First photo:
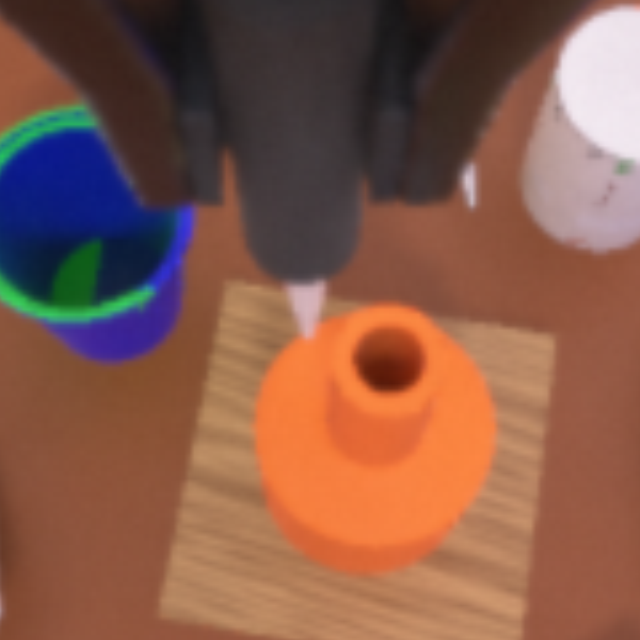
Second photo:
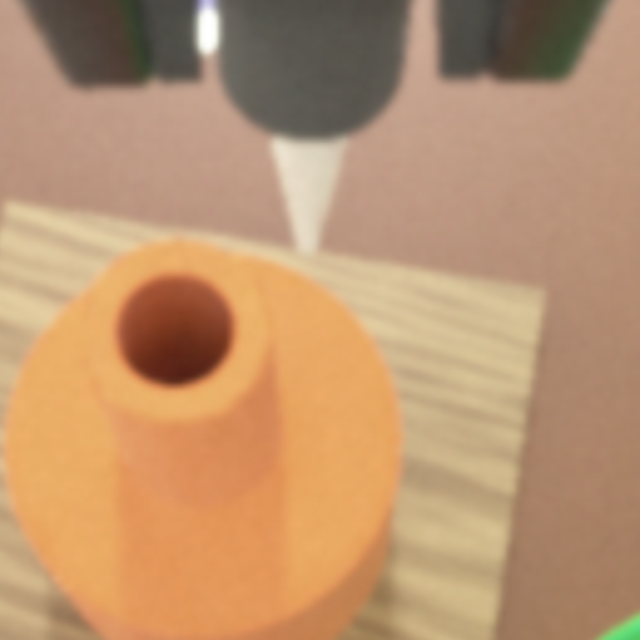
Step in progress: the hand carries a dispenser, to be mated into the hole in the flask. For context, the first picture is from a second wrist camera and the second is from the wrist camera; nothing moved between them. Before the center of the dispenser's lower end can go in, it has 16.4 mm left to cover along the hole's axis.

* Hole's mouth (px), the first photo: (389, 359)
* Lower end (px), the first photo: (308, 334)
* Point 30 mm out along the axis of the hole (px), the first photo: (406, 282)
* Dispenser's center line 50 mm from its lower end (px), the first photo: (298, 158)
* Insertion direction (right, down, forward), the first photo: [-0.02, 0.34, 0.94]
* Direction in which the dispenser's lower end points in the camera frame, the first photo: [0.00, 0.33, 0.94]
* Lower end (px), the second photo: (307, 245)
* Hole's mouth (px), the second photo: (175, 330)
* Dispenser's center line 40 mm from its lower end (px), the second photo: (311, 9)
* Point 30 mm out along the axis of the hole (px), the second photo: (143, 205)
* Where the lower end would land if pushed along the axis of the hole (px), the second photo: (309, 310)
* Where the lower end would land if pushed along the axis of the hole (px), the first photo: (307, 371)
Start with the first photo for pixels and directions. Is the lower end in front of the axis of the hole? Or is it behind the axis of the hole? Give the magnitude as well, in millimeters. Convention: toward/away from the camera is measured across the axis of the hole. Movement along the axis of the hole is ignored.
In front, 2.8 mm
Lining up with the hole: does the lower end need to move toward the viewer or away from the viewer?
Away
